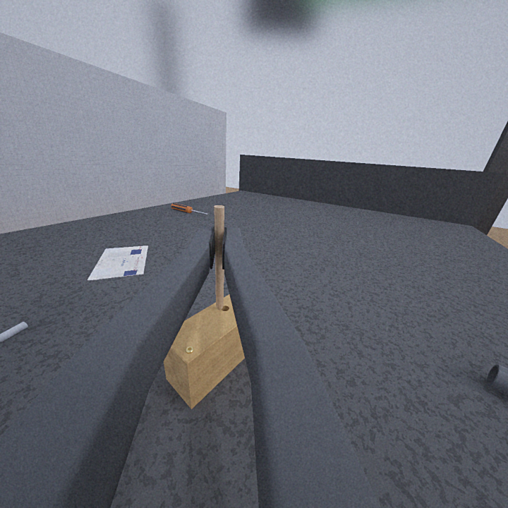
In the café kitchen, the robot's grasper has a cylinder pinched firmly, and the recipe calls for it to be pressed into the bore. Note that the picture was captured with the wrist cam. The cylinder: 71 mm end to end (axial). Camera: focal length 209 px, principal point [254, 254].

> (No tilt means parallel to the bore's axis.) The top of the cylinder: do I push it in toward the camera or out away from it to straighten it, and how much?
Out away from the camera, 3.5 degrees

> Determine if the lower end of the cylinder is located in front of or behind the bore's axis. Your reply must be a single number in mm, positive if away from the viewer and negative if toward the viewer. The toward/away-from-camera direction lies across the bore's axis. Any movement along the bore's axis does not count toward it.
0

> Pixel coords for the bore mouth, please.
[225, 308]

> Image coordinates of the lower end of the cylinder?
[219, 308]

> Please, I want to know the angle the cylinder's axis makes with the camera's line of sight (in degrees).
46.9°

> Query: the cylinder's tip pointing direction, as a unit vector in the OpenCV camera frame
[-0.07, 0.88, 0.47]

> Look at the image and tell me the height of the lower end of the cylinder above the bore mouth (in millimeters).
0 mm

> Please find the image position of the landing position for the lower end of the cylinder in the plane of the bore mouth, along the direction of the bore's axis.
[219, 308]
